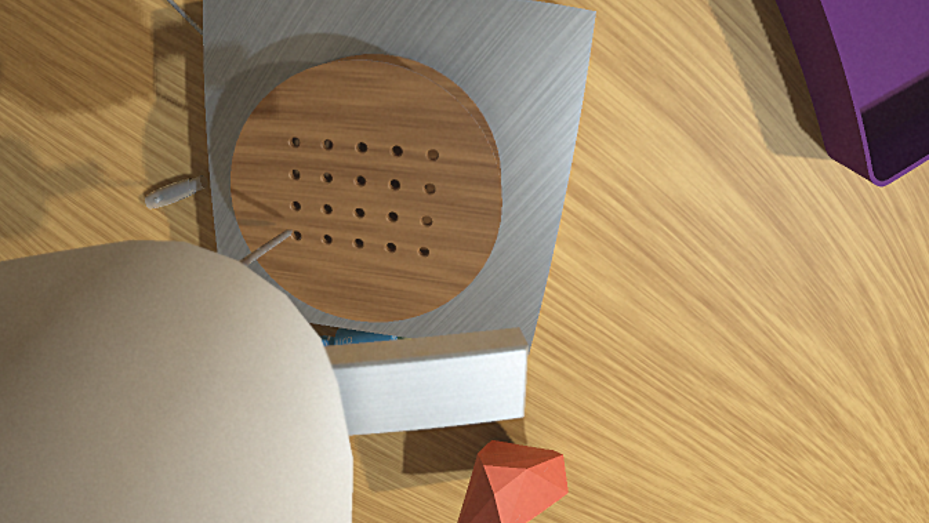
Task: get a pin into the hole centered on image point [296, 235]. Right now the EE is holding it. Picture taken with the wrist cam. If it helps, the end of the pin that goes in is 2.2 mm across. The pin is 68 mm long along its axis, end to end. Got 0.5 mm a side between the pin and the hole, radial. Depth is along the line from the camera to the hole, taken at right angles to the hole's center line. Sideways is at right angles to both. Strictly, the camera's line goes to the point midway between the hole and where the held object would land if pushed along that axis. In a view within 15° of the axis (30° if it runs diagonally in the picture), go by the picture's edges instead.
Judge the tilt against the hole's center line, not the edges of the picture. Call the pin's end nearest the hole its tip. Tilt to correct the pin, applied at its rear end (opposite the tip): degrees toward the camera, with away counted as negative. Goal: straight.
-6°

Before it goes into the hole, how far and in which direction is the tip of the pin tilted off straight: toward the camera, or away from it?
6° away from the camera

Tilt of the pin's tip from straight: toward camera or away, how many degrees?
Away, 6°

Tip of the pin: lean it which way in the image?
Left

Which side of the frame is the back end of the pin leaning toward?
Left

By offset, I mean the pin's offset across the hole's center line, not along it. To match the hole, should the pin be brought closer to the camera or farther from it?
Farther
